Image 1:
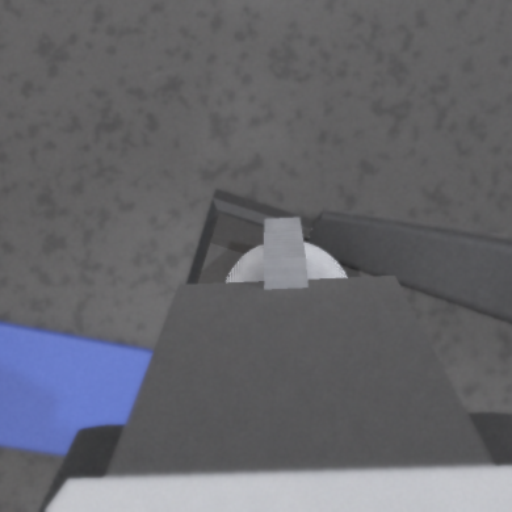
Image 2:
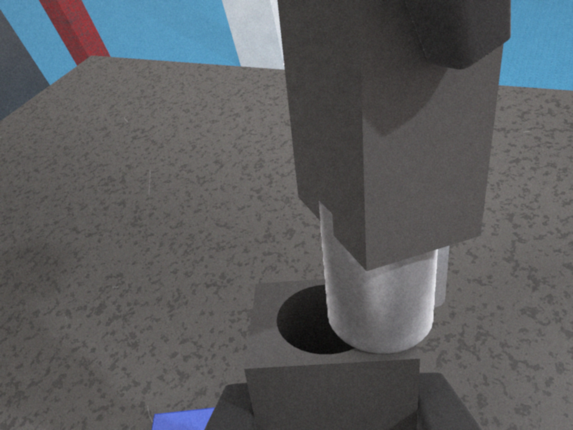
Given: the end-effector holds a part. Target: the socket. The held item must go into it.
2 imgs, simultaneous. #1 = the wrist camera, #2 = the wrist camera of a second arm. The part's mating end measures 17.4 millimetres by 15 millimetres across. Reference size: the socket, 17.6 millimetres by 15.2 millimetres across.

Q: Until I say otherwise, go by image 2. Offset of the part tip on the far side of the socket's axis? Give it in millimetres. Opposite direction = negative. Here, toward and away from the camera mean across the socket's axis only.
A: 0
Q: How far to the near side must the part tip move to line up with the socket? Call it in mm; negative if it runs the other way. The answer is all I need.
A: 0
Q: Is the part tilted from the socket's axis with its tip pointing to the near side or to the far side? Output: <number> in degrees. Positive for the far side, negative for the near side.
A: 0.0
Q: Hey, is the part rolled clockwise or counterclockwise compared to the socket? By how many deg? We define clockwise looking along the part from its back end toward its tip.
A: Counterclockwise, 20.6 deg
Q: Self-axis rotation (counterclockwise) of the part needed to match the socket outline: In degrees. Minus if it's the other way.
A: -20.6
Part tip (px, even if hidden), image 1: [287, 305]
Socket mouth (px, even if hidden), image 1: [257, 366]
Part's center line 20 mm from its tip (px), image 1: [291, 367]
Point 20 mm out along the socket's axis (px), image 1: [254, 442]
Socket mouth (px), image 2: [326, 315]
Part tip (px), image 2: [379, 316]
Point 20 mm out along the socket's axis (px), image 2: [316, 197]
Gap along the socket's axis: 0 mm
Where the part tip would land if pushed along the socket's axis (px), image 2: [379, 317]
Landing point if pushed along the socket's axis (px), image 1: [287, 304]
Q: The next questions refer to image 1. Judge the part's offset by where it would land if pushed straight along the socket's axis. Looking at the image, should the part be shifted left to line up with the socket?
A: Yes
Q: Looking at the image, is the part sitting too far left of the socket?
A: No
